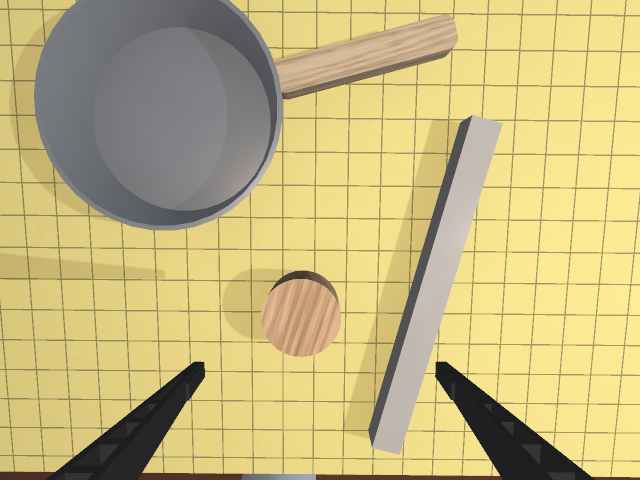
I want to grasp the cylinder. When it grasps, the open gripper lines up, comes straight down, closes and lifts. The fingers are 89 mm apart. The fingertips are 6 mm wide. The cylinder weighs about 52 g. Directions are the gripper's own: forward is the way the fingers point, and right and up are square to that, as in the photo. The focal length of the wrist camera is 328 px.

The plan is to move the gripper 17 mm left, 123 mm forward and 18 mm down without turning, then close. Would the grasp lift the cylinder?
Yes.

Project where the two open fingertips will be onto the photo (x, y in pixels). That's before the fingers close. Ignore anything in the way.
[239, 312] and [356, 312]

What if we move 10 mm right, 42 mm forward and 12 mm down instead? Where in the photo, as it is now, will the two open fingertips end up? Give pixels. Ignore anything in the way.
[253, 352] and [426, 352]

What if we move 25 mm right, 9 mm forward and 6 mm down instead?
[274, 371] and [488, 371]

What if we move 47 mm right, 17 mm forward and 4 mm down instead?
[324, 358] and [527, 358]
